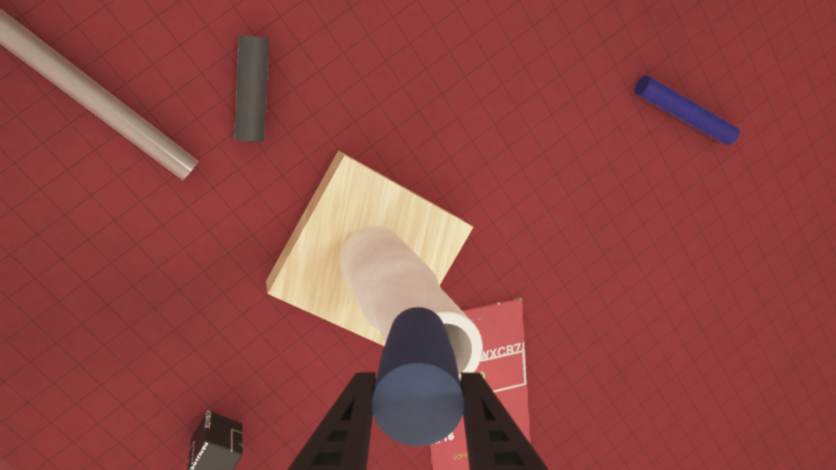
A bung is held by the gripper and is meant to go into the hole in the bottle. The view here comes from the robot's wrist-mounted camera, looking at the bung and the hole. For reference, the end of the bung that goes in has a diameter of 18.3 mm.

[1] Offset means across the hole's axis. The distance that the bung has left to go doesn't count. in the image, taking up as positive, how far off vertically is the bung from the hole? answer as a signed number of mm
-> +13 mm
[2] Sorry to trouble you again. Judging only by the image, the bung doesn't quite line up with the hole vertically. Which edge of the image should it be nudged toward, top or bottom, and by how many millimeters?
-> Bottom, 13 mm
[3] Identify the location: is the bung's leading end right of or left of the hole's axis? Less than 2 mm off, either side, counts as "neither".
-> left
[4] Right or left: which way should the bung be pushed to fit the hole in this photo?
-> It should be pushed to the right.
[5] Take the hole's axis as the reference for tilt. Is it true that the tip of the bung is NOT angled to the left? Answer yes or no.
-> yes
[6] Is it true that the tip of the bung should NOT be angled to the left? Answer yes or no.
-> no
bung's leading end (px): (417, 332)
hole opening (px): (441, 353)
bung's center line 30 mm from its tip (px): (417, 386)
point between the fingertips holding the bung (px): (417, 381)
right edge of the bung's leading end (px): (445, 332)
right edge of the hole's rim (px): (472, 349)
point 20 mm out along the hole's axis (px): (464, 384)
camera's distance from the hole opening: 19.5 cm
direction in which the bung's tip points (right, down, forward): [0.00, -0.25, 0.97]
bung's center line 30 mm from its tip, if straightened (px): (453, 384)
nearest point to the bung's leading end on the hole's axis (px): (456, 373)
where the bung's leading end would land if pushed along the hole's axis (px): (405, 314)
